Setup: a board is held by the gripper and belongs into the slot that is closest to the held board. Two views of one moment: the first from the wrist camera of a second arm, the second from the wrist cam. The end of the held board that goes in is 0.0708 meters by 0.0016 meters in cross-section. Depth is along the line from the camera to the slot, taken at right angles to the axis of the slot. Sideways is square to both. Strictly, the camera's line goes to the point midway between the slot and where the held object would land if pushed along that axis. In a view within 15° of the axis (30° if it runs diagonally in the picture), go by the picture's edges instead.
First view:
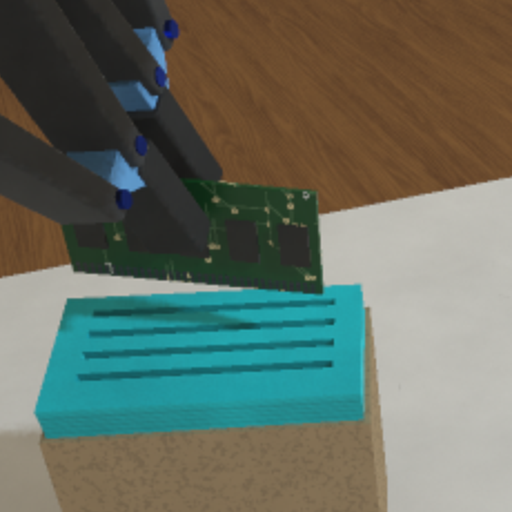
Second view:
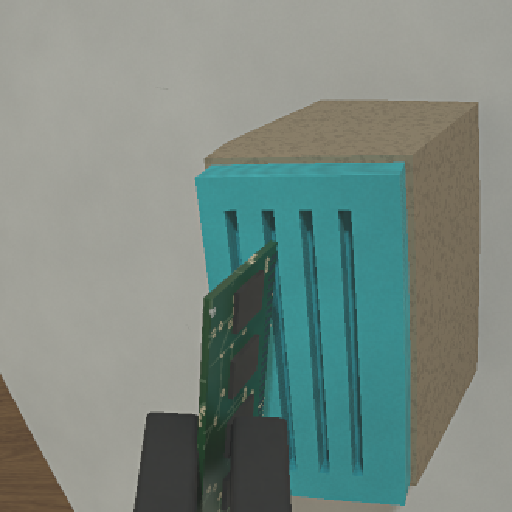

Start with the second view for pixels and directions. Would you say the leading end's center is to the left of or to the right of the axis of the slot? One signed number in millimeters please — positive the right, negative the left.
0

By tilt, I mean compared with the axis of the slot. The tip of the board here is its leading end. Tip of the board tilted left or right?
Right

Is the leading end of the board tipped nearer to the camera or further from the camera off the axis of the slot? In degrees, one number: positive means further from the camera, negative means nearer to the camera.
1.1

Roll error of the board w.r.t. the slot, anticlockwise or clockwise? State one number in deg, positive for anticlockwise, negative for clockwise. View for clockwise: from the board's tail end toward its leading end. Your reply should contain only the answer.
-9.1

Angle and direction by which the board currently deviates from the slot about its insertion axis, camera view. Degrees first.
9.1° clockwise
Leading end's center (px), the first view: [199, 282]
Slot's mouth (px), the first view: [211, 328]
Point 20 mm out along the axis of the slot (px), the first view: [198, 276]
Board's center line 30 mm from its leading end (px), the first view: [183, 190]
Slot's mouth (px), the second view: [280, 351]
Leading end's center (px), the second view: [261, 390]
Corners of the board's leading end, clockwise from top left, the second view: [270, 246], [277, 248], [254, 508], [248, 506]
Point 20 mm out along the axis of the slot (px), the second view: [257, 394]
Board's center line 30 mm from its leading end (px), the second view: [207, 460]
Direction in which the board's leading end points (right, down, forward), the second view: [0.35, -0.31, 0.88]
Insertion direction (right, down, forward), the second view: [0.28, -0.37, 0.89]
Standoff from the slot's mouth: 18 mm
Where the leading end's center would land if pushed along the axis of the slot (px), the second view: [282, 352]
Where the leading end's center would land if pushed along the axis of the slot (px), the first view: [211, 329]

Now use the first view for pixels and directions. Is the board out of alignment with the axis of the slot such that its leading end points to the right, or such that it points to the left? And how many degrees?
Left, 4.2°

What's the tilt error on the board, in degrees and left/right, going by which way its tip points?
4.2° left
